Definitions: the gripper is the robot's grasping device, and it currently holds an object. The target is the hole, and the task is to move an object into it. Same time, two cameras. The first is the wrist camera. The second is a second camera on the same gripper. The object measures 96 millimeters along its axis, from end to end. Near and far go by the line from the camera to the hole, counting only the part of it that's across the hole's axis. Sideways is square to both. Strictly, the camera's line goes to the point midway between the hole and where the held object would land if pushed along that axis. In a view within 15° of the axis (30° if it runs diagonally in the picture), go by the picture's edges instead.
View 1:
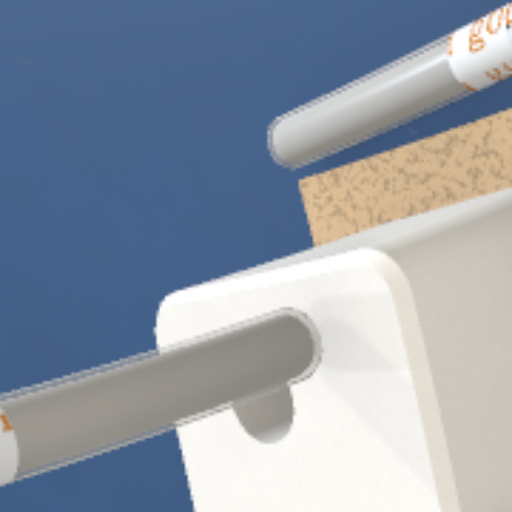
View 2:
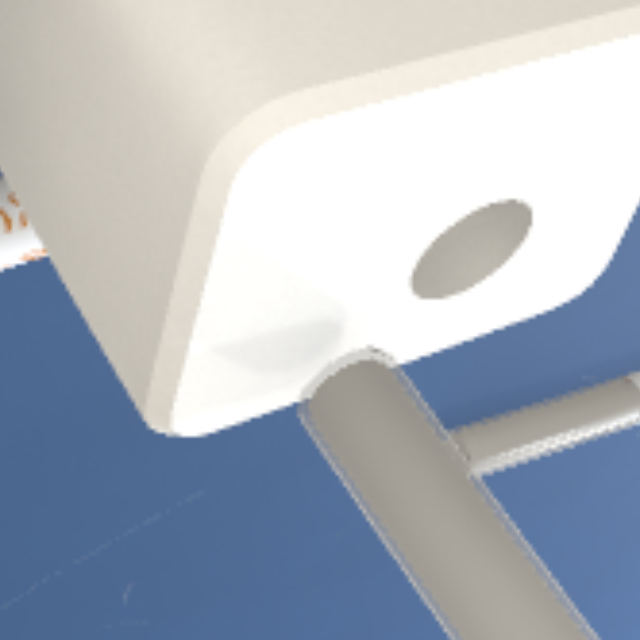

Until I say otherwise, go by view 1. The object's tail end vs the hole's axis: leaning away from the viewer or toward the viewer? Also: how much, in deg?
Away, 1°
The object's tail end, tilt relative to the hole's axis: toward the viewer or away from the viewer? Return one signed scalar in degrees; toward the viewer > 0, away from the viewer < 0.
-1
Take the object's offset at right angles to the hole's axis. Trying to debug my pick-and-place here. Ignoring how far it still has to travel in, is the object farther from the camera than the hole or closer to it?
Closer
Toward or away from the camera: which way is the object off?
Toward the camera
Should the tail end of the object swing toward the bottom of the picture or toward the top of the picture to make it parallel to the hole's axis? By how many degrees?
0°
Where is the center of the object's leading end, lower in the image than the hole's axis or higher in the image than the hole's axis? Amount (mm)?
Higher, 5.8 mm
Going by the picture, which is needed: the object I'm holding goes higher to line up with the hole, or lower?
lower
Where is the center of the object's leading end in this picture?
x=298, y=342
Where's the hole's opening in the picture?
x=261, y=399
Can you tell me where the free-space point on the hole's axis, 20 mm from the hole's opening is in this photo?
x=153, y=440
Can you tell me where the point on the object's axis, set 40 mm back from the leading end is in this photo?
x=50, y=425
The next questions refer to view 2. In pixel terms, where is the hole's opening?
x=472, y=250
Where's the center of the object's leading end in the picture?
x=341, y=380
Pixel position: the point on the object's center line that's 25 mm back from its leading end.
x=492, y=595
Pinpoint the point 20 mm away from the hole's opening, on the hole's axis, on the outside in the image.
x=594, y=410
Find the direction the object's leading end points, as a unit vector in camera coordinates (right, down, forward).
[-0.57, -0.68, 0.45]
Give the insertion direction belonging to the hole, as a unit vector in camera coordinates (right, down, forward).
[-0.57, -0.68, 0.46]
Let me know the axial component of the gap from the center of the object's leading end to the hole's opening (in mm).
3.9 mm
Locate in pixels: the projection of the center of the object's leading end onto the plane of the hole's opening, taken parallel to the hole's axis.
x=320, y=349
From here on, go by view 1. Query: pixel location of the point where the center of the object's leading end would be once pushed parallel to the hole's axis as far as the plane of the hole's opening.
x=318, y=334
